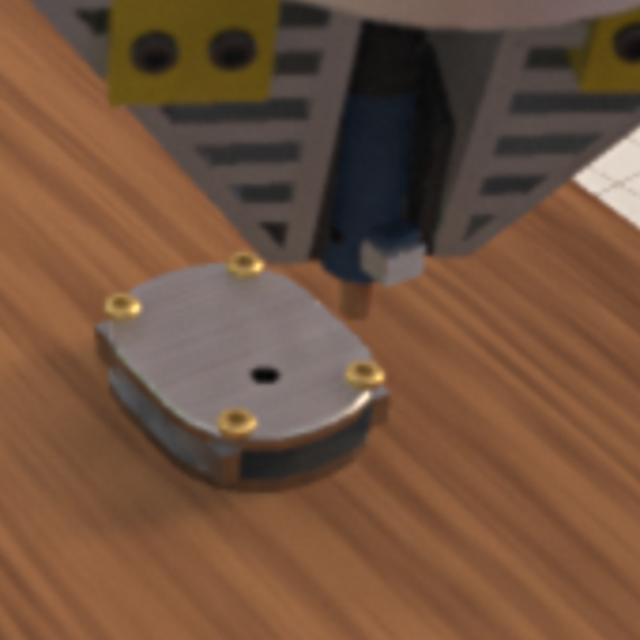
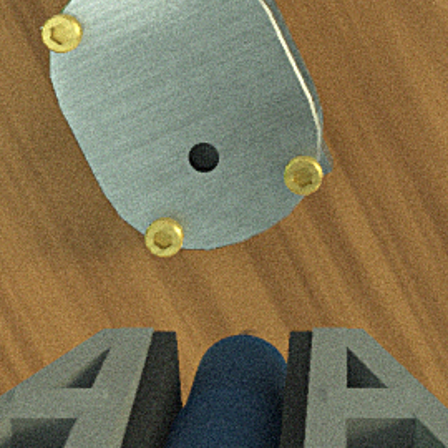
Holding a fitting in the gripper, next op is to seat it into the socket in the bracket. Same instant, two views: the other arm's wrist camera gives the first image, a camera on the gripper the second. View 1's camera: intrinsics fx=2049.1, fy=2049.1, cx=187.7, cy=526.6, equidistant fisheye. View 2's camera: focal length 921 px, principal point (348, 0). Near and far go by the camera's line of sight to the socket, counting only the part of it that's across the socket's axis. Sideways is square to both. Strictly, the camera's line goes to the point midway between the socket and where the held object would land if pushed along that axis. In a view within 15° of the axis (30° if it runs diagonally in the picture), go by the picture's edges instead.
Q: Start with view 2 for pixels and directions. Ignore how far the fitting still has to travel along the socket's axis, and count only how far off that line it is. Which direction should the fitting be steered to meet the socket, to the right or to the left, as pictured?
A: It should be steered to the left.
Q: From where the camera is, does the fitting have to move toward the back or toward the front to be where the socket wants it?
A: front
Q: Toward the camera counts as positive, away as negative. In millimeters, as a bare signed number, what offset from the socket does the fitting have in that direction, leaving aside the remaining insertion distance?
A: -11.9
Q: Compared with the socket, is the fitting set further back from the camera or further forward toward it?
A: Further back
